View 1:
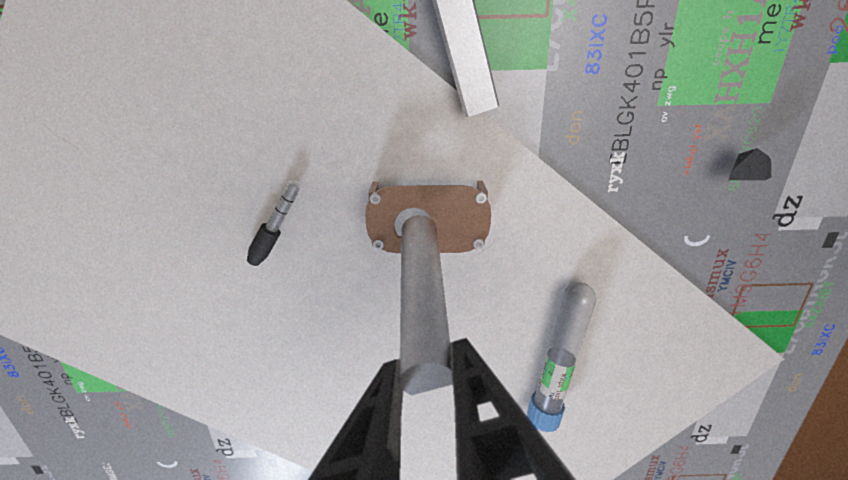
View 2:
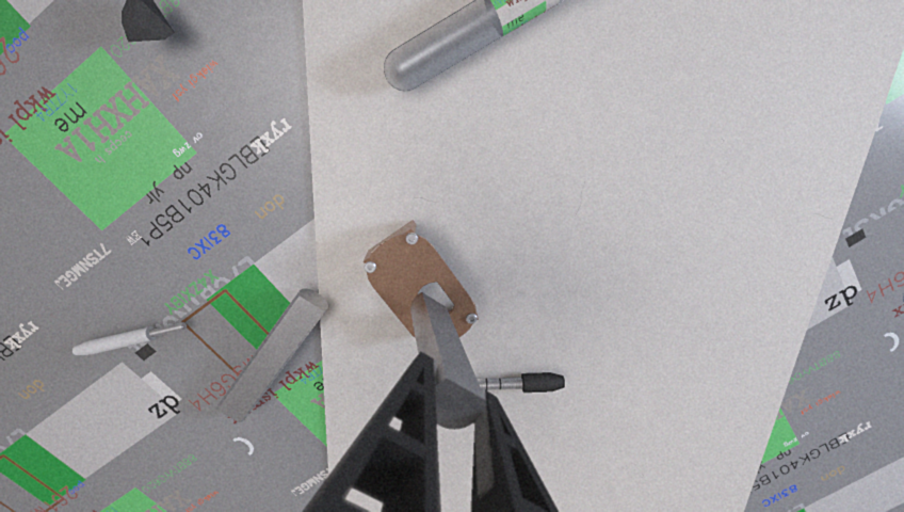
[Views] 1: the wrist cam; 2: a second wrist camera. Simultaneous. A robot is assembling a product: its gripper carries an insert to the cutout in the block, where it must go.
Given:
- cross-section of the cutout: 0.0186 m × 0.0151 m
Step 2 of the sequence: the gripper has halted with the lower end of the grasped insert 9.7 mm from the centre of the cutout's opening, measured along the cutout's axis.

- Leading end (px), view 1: [419, 230]
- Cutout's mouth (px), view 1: [413, 226]
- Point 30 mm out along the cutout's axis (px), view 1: [412, 255]
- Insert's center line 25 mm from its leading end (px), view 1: [420, 263]
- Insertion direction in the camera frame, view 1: [-0.02, -0.43, 0.90]
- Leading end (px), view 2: [428, 307]
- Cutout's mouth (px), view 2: [435, 300]
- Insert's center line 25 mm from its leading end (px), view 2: [434, 327]
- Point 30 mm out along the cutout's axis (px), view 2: [436, 330]
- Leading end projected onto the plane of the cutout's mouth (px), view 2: [428, 299]
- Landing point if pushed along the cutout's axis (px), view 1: [419, 222]
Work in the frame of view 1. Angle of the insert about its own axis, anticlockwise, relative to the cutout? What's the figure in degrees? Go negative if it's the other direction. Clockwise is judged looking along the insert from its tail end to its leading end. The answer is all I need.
+20.1
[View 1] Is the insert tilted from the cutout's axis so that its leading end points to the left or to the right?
Left
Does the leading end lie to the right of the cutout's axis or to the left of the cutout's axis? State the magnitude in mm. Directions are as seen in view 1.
2.6 mm right
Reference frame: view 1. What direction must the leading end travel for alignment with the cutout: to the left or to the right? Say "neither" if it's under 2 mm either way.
Left
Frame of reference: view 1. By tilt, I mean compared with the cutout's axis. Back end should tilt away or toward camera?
toward
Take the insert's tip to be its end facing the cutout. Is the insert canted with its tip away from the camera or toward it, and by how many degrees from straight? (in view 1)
Tip toward the camera, 8.8°
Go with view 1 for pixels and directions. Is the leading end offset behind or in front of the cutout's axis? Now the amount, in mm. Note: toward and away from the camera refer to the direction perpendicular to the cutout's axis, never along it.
2.4 mm in front
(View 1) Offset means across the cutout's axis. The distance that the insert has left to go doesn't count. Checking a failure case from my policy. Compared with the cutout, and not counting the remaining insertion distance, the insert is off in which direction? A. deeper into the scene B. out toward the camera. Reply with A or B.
B
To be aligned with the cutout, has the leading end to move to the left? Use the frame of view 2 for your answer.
No
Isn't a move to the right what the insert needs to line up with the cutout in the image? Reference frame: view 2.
Yes
